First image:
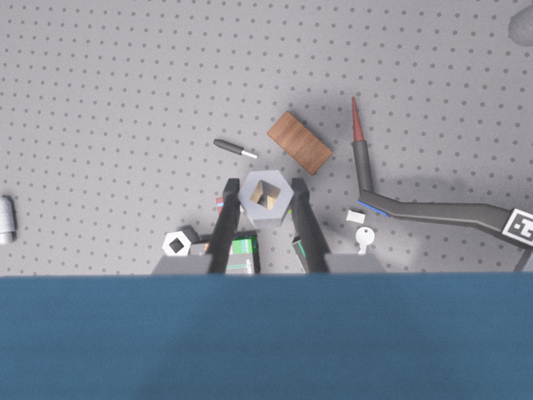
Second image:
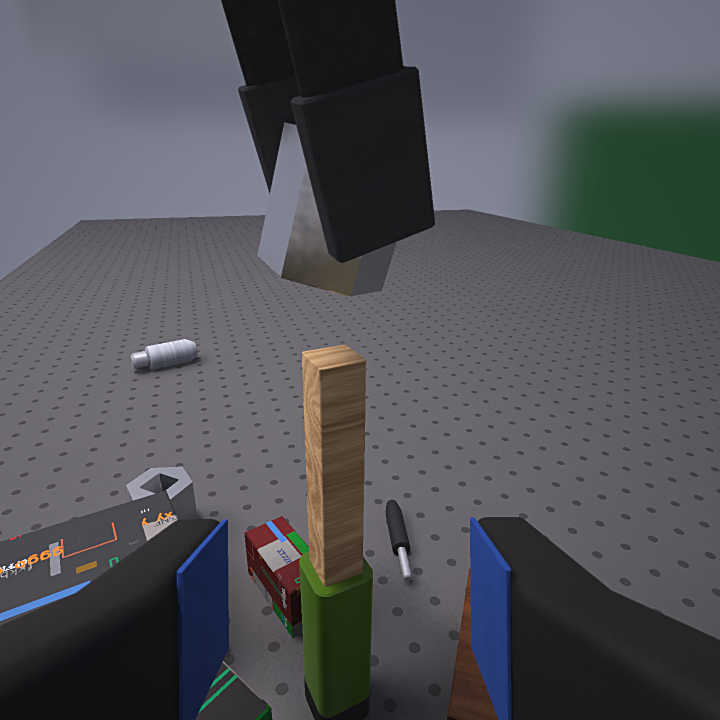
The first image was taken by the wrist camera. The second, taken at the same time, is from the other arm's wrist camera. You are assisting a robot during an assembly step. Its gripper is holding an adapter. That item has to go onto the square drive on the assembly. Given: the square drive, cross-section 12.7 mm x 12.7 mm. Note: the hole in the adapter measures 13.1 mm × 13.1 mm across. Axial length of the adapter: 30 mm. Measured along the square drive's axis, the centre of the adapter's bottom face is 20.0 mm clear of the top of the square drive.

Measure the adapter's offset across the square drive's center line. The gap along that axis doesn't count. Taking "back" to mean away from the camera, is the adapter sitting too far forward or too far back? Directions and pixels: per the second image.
too far back

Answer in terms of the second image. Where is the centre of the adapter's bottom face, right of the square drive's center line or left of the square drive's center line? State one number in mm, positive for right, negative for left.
-3.0

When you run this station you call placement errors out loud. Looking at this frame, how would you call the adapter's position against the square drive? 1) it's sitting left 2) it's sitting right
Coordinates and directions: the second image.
1

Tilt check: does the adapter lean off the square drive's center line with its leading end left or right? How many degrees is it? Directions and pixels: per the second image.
left, 15°

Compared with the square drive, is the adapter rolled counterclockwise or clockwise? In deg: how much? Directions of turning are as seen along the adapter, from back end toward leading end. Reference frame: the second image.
clockwise, 27°

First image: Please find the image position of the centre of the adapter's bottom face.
(266, 206)

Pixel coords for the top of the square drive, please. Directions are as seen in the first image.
(276, 204)

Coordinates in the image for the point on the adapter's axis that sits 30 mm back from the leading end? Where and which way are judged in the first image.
(265, 194)

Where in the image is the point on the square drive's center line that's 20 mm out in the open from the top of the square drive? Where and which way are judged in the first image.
(273, 204)

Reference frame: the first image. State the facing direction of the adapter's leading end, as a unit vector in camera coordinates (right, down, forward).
[0.02, 0.24, 0.97]

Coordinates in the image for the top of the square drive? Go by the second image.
(333, 356)

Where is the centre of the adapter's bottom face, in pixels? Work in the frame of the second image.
(320, 274)

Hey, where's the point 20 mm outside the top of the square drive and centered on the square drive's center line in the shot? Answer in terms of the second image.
(332, 278)

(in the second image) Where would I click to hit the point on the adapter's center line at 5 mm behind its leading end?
(325, 254)

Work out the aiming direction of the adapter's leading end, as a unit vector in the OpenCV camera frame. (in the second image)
[-0.27, 0.89, 0.36]

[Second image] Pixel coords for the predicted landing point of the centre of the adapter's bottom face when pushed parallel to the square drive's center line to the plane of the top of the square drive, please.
(321, 351)

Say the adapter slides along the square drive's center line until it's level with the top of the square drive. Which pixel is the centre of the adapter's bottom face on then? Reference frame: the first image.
(270, 206)

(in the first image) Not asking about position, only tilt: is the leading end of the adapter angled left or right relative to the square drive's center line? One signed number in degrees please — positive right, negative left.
-6
